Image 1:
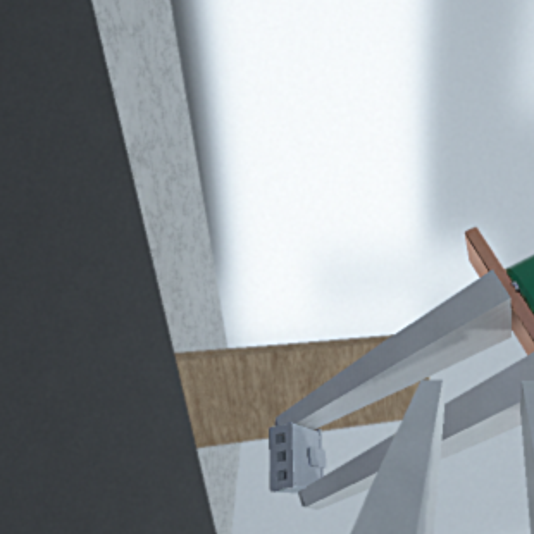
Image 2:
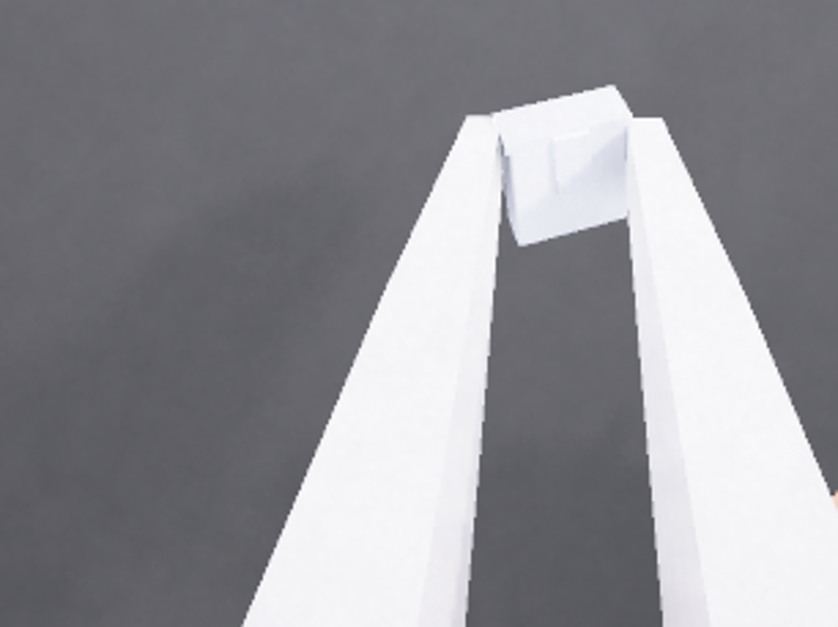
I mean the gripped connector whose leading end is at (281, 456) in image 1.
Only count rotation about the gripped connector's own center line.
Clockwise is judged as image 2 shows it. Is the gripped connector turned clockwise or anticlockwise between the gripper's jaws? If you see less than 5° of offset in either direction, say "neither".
Anticlockwise
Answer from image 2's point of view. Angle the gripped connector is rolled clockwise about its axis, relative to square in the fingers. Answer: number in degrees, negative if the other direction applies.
-18
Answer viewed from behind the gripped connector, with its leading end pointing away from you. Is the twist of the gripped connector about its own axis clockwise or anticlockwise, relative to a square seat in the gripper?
Anticlockwise
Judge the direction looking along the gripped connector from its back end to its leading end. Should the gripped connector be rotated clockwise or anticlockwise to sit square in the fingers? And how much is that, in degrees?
18° clockwise
